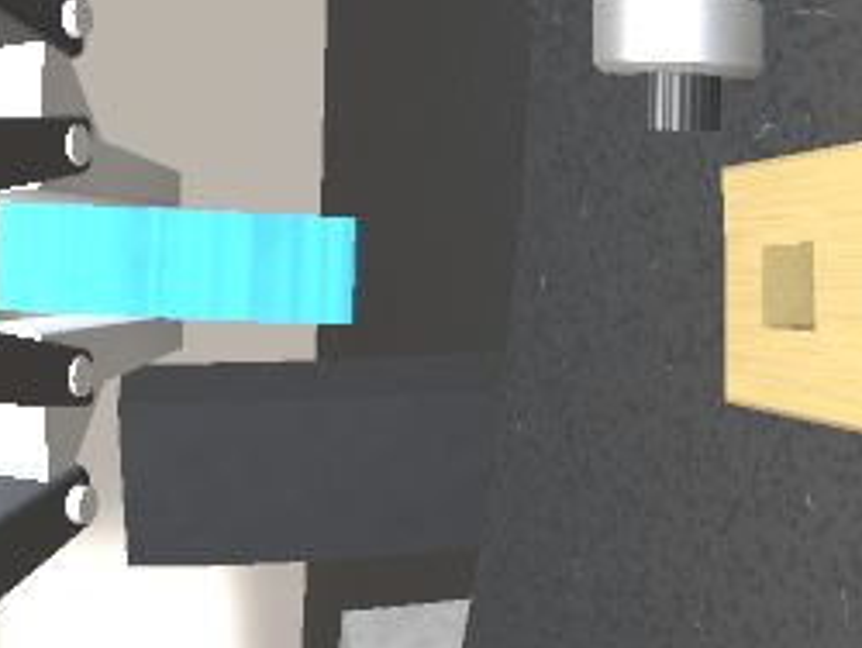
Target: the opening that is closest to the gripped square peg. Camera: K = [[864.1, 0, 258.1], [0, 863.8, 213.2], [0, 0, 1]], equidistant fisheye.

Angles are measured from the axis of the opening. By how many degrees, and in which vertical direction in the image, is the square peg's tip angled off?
3° down
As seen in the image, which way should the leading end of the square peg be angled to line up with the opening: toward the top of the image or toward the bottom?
top
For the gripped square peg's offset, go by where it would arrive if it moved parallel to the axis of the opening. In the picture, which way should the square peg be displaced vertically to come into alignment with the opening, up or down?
Down
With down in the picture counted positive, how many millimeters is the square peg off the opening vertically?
-5.7 mm
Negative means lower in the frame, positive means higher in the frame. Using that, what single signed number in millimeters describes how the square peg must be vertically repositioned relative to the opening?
-5.7 mm
